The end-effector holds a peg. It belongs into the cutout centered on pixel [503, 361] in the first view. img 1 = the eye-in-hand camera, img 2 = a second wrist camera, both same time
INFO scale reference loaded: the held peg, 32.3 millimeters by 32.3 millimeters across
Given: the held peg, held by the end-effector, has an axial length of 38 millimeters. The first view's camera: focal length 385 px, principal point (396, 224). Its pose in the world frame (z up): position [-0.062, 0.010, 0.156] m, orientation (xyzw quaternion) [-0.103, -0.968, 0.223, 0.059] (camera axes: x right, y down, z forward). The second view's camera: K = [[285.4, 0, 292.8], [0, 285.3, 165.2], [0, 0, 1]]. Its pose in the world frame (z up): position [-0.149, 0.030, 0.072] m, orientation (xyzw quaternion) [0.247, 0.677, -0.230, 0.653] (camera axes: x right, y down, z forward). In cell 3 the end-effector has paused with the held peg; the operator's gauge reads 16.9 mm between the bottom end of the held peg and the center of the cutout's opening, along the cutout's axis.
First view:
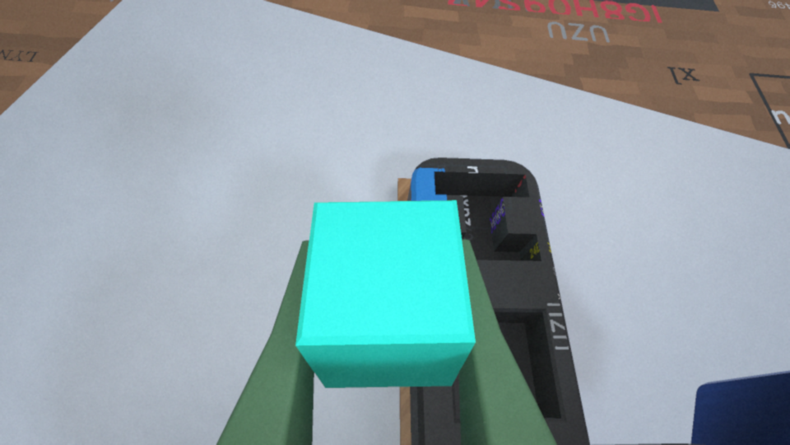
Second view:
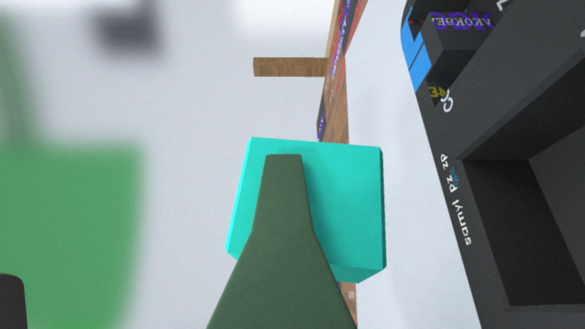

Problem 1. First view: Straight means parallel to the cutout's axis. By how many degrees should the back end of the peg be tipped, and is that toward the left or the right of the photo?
4°, toward the right.

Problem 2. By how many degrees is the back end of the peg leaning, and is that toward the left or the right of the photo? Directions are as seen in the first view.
4°, toward the left.

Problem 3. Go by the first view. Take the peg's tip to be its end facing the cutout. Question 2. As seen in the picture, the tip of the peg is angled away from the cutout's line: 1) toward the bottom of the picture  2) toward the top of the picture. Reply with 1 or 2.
1

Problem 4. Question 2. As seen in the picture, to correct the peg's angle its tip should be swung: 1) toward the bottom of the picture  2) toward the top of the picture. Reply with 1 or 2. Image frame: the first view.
2

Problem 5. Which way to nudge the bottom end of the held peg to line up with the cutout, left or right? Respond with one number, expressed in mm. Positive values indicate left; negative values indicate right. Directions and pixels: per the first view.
-37.8

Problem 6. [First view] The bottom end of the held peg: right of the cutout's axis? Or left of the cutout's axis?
Left

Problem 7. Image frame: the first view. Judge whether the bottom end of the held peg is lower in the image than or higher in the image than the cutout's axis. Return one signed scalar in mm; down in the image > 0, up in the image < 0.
-7.0
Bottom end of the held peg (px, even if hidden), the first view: (388, 327)
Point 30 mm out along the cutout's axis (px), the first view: (541, 347)
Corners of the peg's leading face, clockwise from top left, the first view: (338, 279), (436, 278), (445, 382), (331, 384)
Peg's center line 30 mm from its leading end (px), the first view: (386, 279)
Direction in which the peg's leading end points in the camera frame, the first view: [0.00, 0.57, 0.82]
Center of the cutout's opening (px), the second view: (536, 200)
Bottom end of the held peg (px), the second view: (372, 221)
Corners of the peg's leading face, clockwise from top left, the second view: (382, 153), (386, 266), (362, 279), (363, 193)
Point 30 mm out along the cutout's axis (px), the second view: (364, 202)
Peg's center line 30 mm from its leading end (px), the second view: (273, 211)
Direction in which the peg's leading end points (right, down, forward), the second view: [0.99, 0.09, -0.08]
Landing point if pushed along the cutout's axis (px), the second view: (427, 220)
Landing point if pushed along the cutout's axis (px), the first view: (385, 337)
